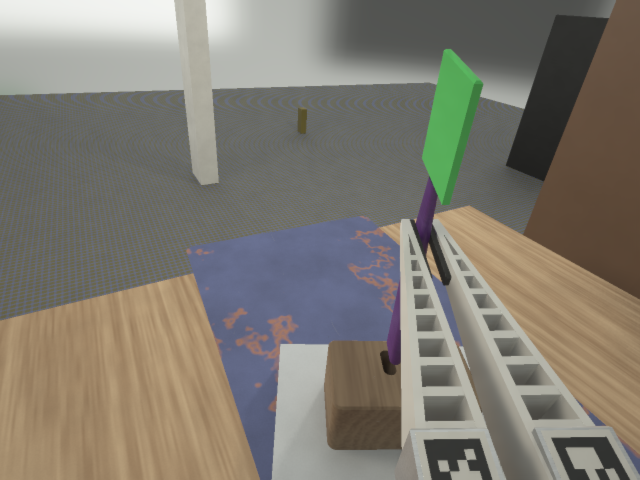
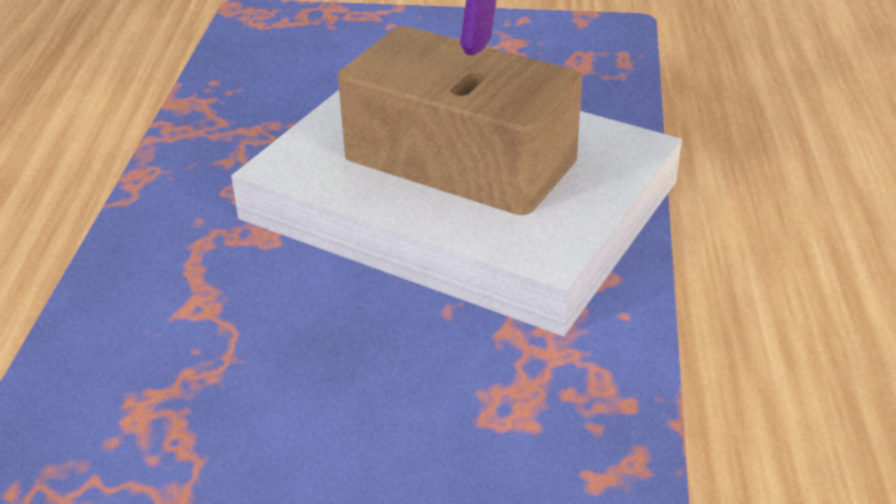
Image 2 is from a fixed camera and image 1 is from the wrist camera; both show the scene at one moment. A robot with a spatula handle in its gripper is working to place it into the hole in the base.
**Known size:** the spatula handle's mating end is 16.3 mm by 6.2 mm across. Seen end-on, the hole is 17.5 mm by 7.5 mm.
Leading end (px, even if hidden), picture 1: (392, 355)
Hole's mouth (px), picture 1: (388, 362)
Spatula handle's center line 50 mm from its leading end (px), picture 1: (406, 295)
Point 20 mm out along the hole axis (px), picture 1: (393, 337)
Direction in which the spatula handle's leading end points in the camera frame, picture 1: [-0.01, 0.76, 0.65]
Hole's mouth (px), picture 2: (467, 84)
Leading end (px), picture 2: (473, 51)
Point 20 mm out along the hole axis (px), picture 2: (467, 34)
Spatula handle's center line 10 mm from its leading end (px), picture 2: (477, 24)
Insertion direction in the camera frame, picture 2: [0.02, 0.78, 0.62]
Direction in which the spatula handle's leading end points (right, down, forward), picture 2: [-0.12, 0.84, 0.53]
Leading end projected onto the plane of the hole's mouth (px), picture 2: (474, 78)
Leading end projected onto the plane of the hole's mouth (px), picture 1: (389, 369)
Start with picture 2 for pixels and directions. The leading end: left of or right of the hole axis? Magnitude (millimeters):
Right, 2 mm
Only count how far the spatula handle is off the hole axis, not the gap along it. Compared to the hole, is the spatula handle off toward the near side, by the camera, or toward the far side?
Toward the far side, 4 mm.
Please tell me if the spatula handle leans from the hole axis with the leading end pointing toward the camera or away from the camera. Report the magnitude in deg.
Toward, 6°
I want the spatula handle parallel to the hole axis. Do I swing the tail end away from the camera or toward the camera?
Toward
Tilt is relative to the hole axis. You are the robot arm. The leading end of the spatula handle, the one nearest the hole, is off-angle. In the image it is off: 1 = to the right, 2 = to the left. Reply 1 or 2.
2
